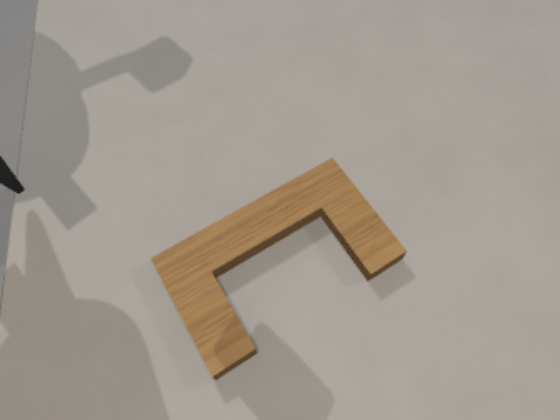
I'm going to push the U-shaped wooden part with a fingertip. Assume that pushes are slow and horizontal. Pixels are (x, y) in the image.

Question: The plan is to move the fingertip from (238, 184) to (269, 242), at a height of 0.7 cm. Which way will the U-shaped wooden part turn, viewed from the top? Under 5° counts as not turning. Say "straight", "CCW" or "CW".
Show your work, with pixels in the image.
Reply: In the image, it goes mostly down.
The center of mass is at (272, 247).
The push's line passes through the center of mass.
Pushing down, through the center of mass, slides it with almost no turn.
Answer: straight
